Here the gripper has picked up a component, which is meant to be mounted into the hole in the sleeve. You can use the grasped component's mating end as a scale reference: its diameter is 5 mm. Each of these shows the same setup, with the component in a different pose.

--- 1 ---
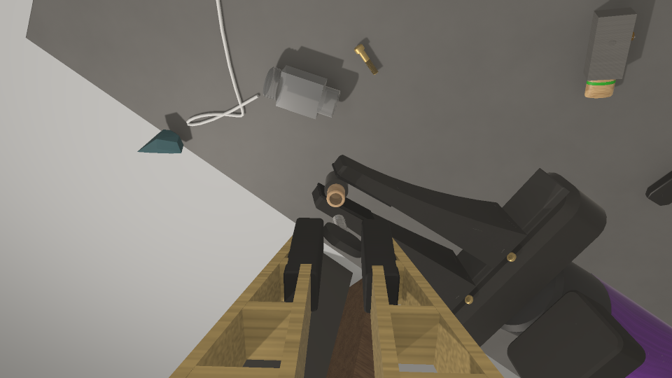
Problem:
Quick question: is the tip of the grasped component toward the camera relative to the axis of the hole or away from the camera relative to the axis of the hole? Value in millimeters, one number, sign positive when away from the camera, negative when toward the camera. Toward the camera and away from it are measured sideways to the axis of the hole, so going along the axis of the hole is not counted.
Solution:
-3

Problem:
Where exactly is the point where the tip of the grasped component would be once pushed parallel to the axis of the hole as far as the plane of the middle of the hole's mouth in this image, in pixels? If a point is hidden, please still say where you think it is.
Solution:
[339, 193]

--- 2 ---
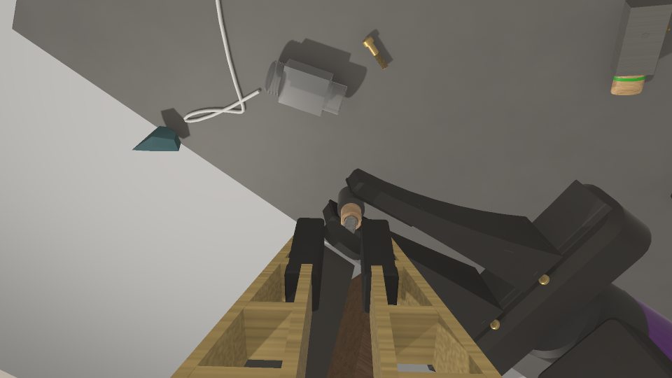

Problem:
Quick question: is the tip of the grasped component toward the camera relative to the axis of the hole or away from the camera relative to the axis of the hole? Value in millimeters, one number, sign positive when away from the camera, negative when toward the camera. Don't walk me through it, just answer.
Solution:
0

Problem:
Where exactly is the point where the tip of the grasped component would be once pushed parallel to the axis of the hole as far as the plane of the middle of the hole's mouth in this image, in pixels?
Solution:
[351, 221]

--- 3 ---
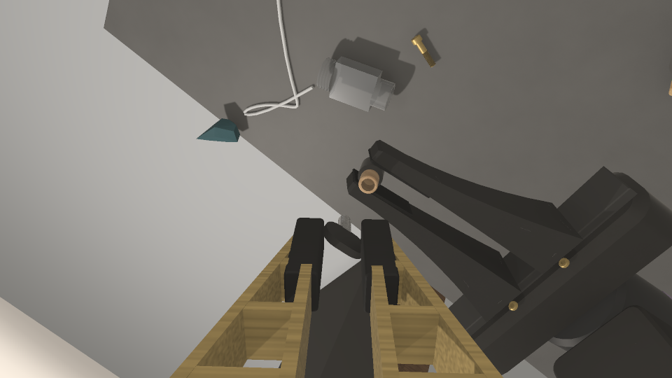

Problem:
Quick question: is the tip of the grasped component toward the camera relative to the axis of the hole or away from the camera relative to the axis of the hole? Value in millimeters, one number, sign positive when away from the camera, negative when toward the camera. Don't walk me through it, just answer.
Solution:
8

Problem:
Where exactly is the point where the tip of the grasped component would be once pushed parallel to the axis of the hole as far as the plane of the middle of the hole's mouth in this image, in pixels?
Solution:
[352, 198]

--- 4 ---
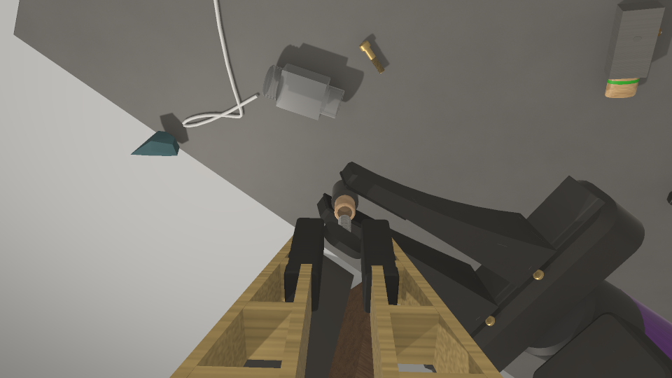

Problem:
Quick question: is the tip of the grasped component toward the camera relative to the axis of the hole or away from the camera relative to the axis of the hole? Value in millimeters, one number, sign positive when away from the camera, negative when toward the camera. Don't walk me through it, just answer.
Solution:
2

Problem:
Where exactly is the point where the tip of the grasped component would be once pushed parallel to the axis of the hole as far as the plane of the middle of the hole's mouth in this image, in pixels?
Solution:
[344, 217]

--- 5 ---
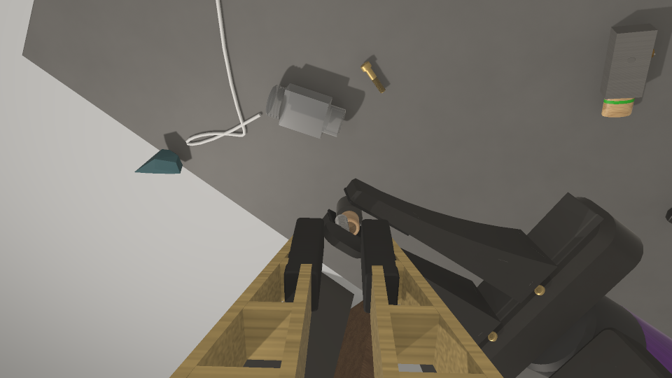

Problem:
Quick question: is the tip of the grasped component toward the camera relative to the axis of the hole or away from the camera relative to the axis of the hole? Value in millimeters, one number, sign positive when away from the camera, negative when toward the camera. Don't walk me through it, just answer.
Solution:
-5

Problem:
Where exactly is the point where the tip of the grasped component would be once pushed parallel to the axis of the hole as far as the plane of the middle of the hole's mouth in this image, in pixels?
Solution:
[341, 215]

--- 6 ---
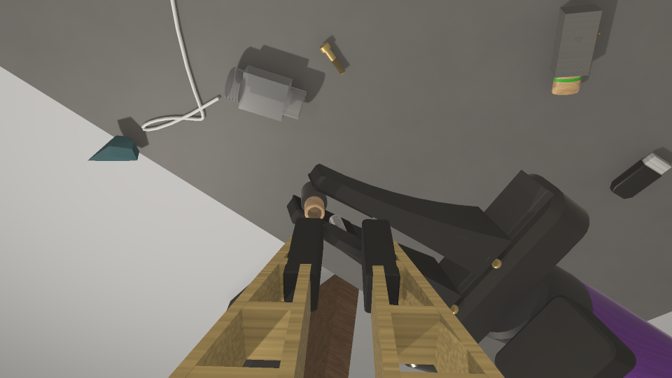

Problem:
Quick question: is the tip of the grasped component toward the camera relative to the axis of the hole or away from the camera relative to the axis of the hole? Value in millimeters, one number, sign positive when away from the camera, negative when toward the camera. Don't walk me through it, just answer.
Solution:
-1

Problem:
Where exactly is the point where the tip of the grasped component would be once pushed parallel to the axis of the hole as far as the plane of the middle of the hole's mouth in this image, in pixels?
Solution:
[333, 209]

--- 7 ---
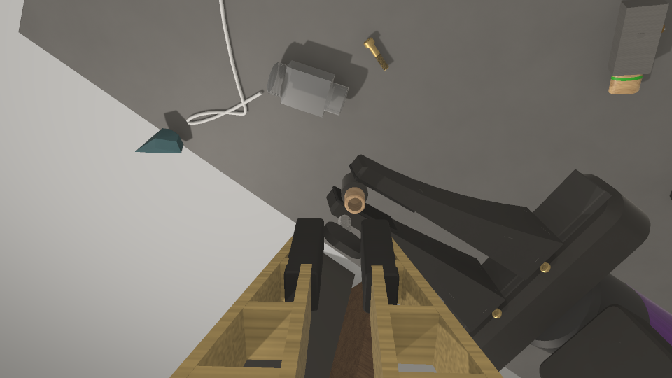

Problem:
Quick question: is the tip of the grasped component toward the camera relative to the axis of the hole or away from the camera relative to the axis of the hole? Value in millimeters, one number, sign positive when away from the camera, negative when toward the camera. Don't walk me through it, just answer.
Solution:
4

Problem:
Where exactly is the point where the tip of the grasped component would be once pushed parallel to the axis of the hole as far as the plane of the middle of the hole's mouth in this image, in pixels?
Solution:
[344, 214]

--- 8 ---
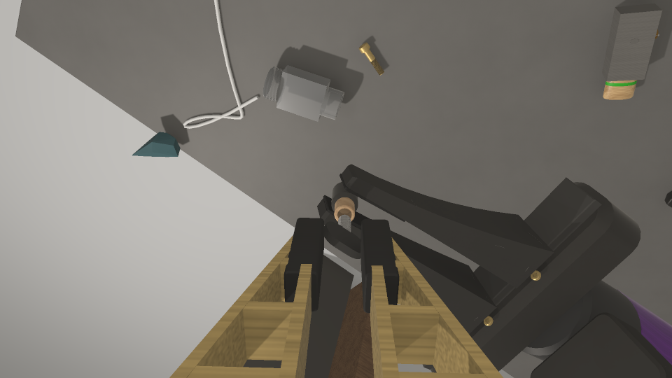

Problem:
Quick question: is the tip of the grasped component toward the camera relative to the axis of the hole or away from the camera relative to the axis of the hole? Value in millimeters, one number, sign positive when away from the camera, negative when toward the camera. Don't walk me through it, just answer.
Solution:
0

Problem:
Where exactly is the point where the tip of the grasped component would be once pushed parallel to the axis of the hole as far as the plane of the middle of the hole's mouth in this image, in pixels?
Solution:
[344, 214]
